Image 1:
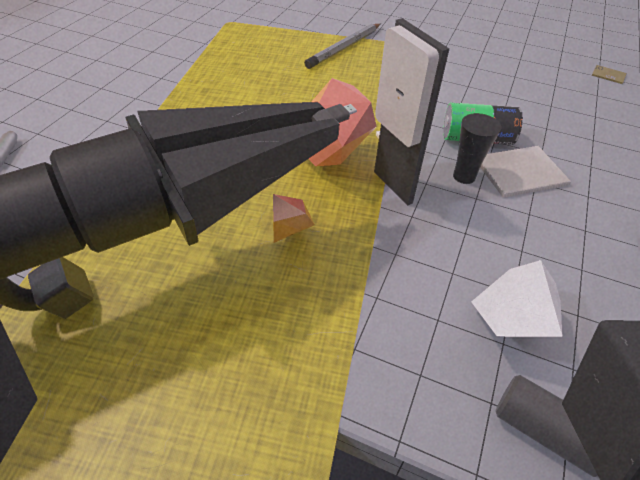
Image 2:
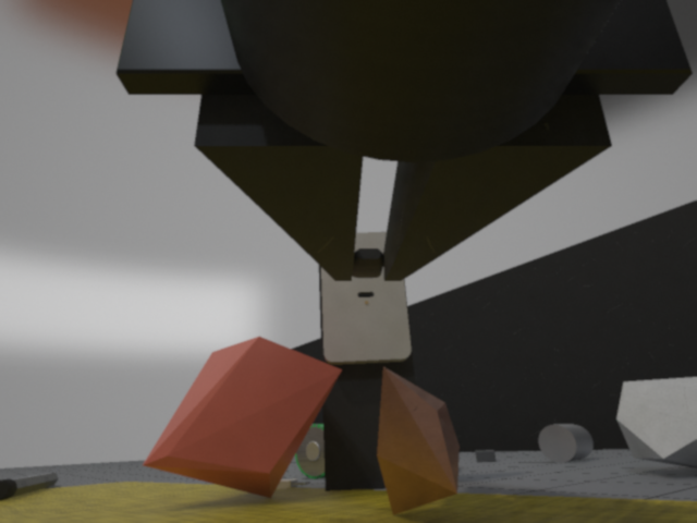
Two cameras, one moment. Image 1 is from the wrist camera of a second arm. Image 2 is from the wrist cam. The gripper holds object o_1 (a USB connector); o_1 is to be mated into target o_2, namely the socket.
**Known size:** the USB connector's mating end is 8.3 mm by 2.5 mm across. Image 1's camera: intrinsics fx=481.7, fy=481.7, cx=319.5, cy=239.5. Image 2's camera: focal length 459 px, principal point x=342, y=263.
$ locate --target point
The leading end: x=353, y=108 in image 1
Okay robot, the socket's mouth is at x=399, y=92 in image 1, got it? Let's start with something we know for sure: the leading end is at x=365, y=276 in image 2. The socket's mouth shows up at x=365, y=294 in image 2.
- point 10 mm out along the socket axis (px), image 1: x=387, y=96
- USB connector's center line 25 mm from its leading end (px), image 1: x=320, y=120
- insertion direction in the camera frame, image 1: [0.86, -0.37, 0.36]
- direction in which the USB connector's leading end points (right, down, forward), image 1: [0.86, -0.39, 0.32]
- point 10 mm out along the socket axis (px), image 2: x=366, y=288
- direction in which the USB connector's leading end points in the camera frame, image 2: [0.00, 0.33, 0.94]
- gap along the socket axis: 36 mm
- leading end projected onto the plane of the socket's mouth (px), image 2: x=362, y=299
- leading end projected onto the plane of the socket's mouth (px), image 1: x=397, y=93

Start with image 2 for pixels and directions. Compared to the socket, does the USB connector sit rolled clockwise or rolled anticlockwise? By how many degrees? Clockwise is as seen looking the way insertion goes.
clockwise, 3°

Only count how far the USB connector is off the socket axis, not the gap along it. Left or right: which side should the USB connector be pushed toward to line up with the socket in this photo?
right

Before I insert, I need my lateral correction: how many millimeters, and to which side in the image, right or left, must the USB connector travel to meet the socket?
2 mm, right

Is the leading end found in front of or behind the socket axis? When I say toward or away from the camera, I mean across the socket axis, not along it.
in front
